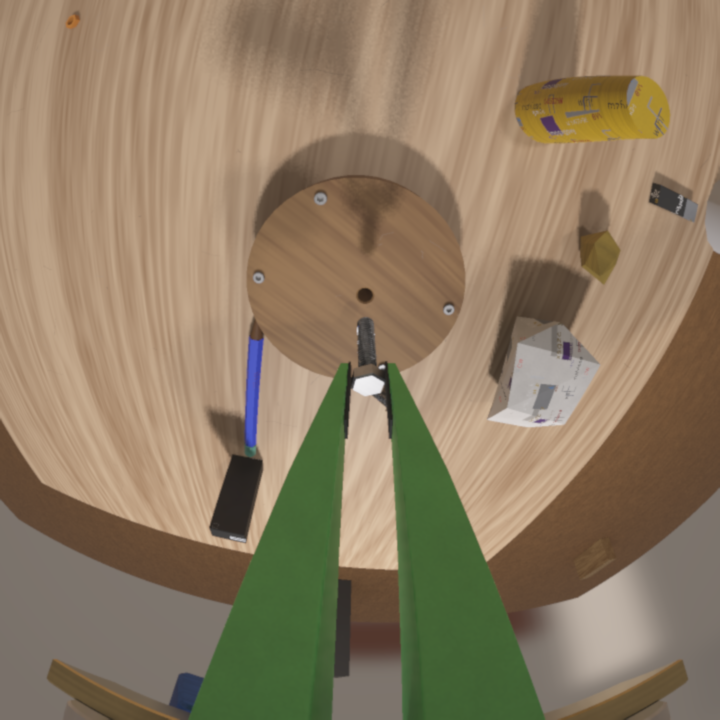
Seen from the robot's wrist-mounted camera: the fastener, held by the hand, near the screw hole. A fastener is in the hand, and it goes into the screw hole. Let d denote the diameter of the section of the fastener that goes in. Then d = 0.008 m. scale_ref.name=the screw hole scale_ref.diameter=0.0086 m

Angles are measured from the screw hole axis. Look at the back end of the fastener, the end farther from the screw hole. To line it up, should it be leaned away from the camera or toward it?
Toward it

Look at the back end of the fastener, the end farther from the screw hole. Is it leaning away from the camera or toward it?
Away
